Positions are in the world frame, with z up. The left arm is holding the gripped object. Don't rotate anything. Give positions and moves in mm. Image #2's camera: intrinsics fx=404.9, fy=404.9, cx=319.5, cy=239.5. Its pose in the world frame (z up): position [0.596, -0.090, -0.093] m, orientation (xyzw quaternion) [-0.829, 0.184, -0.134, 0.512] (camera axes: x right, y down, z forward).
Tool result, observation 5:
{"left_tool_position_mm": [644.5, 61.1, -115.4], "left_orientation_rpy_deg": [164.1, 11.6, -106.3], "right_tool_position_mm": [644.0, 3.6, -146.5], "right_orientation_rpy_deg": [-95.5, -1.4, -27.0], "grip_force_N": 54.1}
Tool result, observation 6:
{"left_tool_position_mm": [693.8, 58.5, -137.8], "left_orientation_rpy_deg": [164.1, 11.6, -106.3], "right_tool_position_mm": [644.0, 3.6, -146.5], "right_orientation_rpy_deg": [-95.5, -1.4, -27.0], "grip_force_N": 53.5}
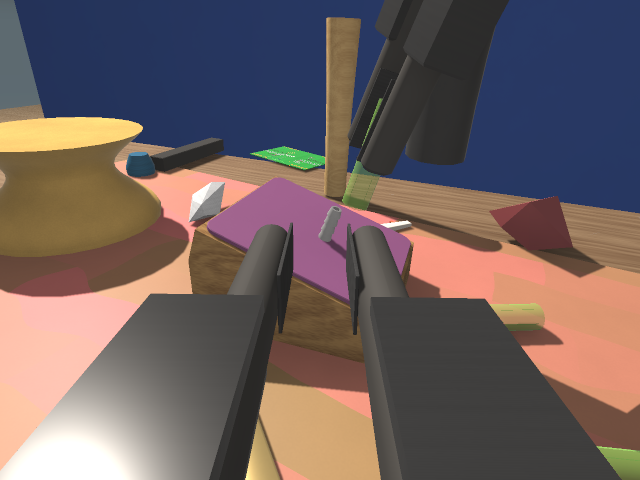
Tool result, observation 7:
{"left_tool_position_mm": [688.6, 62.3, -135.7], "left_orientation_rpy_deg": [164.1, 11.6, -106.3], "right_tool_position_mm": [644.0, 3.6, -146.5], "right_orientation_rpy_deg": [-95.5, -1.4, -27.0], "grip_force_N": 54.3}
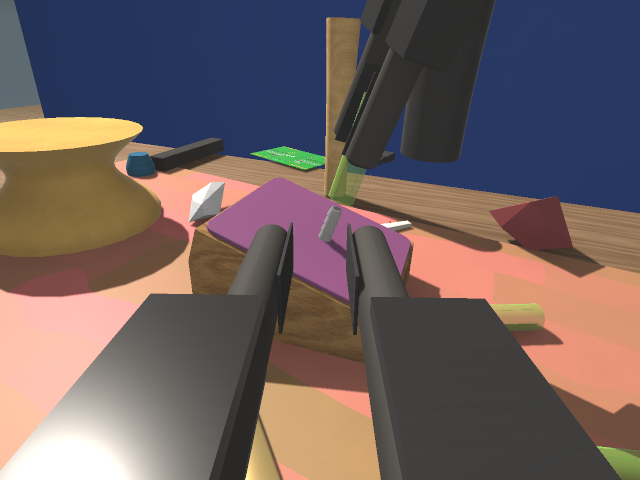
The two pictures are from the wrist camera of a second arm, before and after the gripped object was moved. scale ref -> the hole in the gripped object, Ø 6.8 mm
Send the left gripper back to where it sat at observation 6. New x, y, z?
[693.8, 58.5, -137.8]
